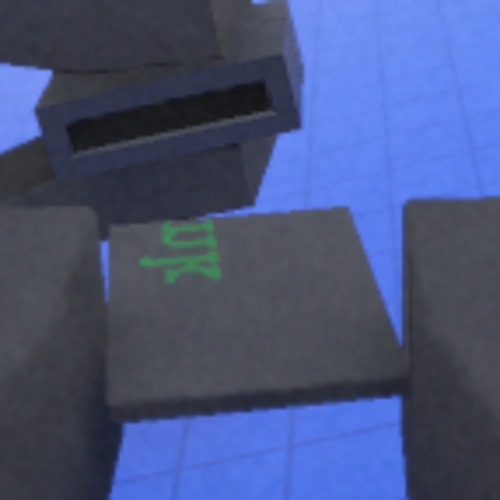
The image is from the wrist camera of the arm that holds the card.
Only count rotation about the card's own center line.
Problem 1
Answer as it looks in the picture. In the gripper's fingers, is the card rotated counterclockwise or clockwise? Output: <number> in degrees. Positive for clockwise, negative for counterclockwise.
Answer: 0
